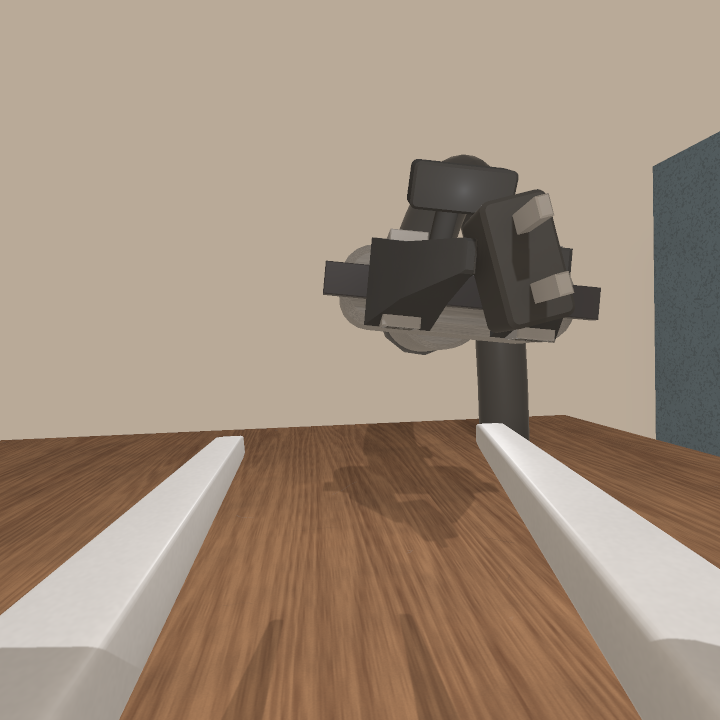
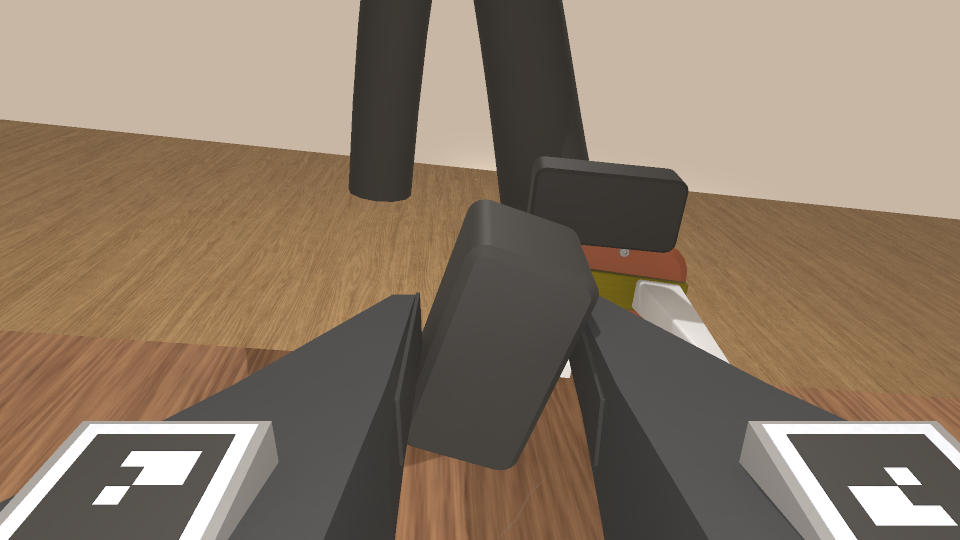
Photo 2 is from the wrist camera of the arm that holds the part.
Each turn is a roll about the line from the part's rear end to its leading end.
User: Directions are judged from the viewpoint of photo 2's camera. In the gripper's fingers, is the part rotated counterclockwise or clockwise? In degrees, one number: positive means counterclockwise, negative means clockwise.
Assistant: -20
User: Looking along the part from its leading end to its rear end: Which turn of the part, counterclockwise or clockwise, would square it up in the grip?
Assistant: Clockwise
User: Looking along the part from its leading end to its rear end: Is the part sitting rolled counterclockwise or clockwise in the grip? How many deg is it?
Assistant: 20° counterclockwise
